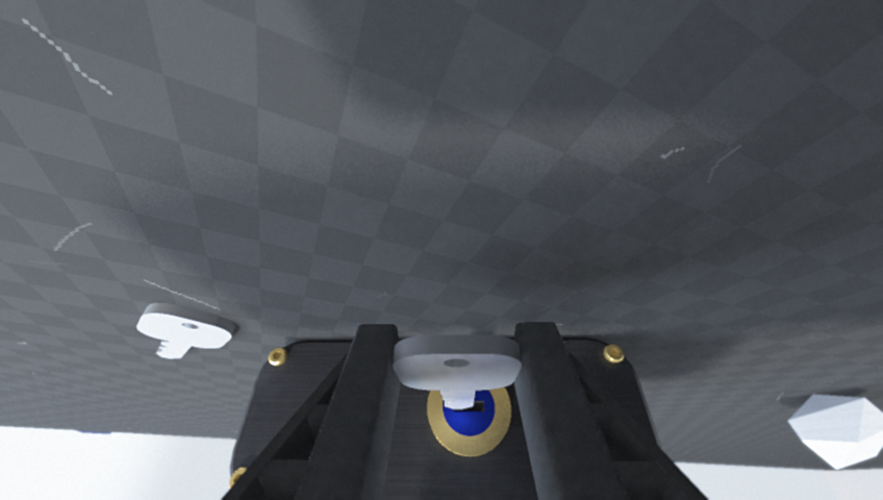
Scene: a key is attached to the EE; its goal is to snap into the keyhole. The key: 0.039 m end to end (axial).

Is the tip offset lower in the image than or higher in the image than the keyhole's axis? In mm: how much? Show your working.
Tip at (457, 404), keyhole at (468, 406)
Gap along the axis ≈ 3.0 mm
Pushed straight in, it lands at (457, 407)
Its miss has a component of 0.8 px toward the bottom of the picture
Scale that way ≈ 4.43 px/mm
Offset = 0.8 / 4.43 = 0.2 mm
Answer: 0.2 mm lower
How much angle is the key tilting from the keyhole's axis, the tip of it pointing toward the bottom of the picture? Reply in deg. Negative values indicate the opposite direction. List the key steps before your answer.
Tip at (457, 404)
30 mm back along its center line: (456, 365)
If it were straight, that would be at (456, 365)
The difference has a component of 0.2 px toward the top of the picture
At about 6.12 px/mm, that's 0.2 / 6.12 = 0.0 mm
Its rear end leans asin(0.0 / 30) = 0° that way
Answer: 0
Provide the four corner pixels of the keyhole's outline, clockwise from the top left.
(453, 401), (483, 401), (484, 411), (453, 411)
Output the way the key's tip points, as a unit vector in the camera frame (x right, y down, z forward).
[0.04, 0.59, 0.80]
